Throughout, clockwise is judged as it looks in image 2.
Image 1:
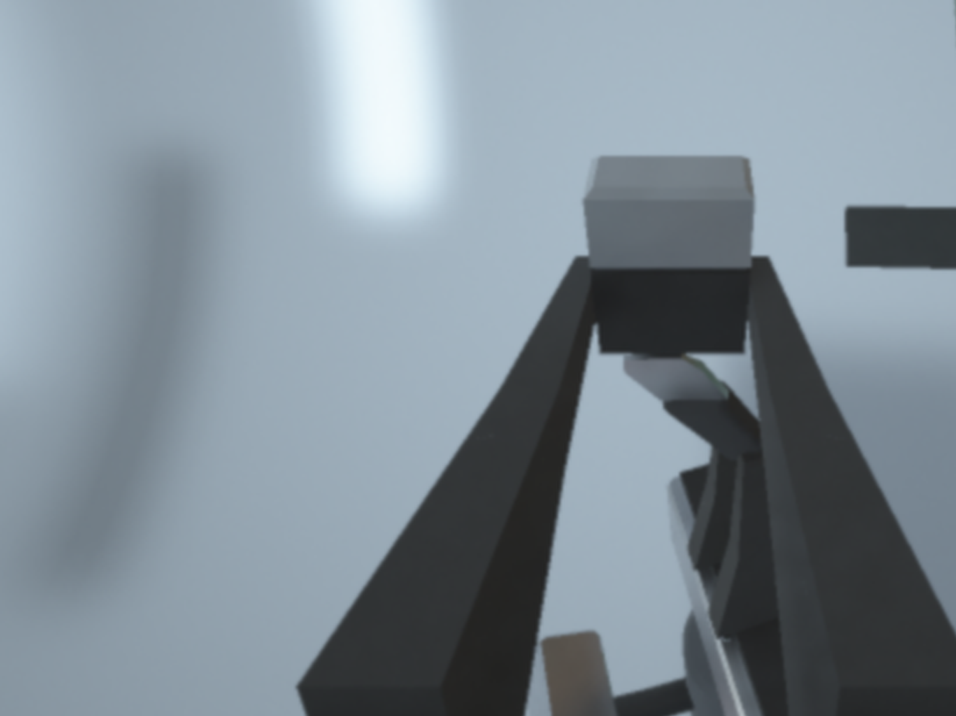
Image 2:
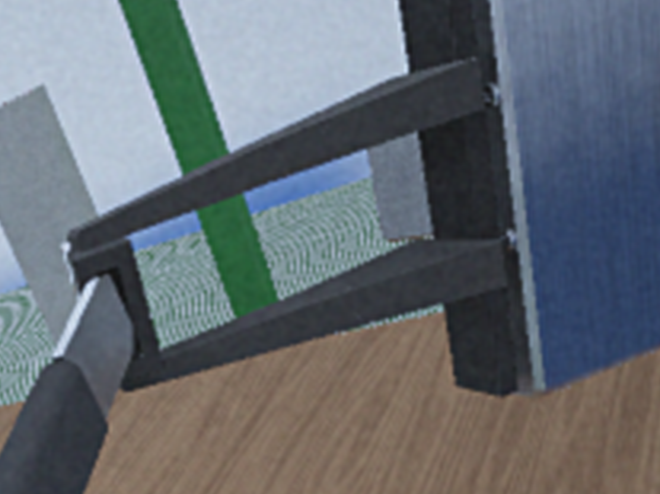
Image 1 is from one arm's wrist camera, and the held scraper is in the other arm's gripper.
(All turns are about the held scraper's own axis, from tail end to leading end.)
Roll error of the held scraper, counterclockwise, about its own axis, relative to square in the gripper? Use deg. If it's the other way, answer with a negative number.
28

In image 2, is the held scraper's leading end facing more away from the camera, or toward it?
Away
